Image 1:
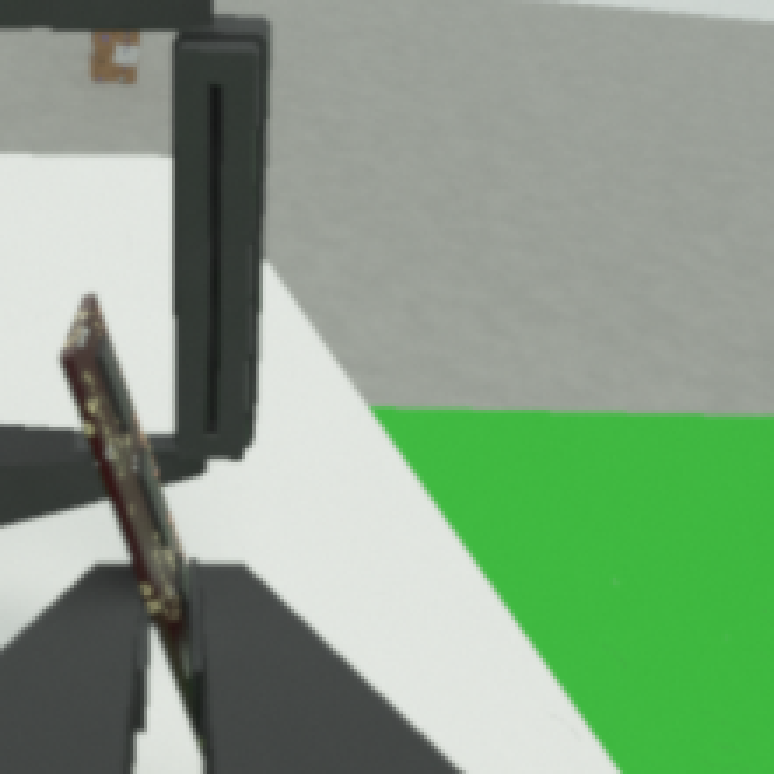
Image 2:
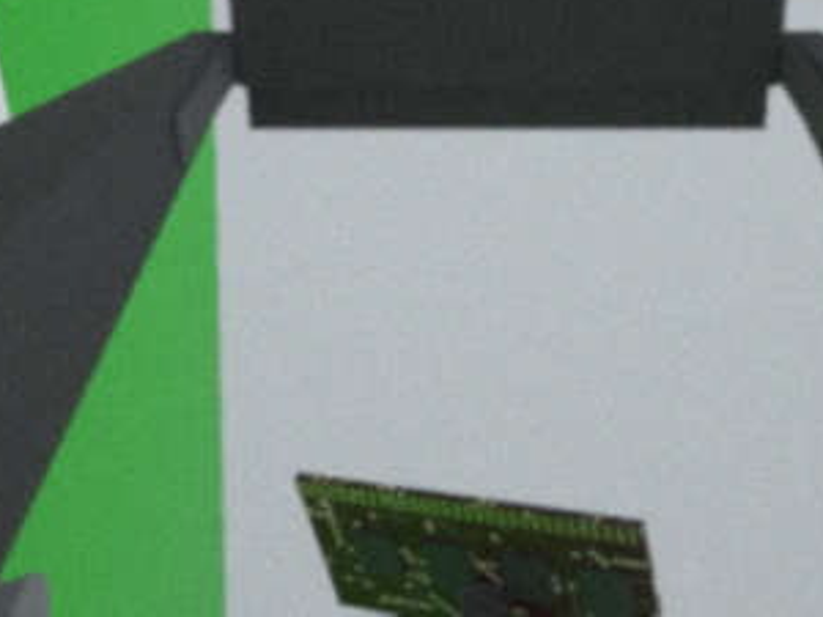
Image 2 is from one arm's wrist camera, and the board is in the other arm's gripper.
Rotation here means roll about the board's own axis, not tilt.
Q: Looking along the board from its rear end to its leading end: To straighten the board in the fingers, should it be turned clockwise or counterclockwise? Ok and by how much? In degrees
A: Clockwise, 18.3 degrees
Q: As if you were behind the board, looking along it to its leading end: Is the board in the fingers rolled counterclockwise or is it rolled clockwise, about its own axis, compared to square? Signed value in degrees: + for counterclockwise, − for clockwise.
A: 18.3
